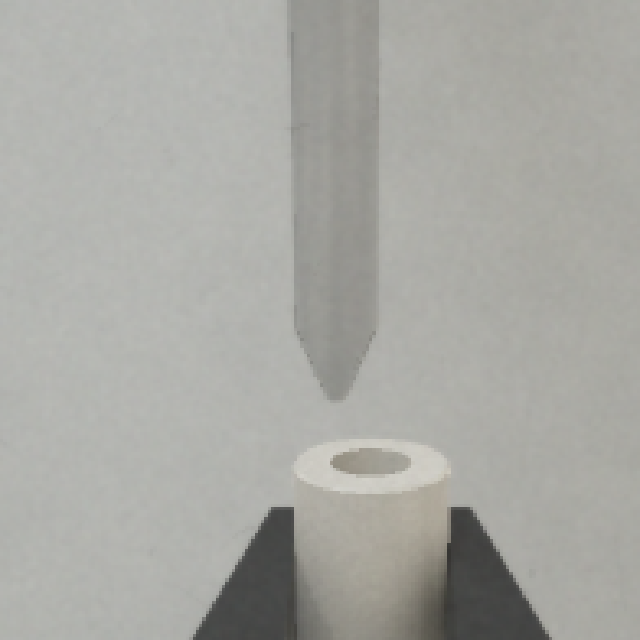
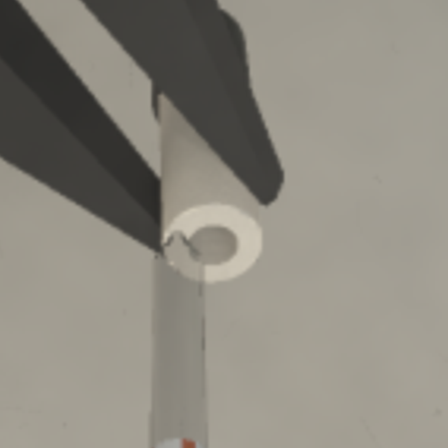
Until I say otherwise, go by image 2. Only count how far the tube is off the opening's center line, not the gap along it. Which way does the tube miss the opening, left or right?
left

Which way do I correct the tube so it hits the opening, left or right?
right

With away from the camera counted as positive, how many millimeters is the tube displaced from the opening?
-13 mm

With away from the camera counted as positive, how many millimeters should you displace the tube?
13 mm

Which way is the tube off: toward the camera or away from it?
Toward the camera, 13 mm.
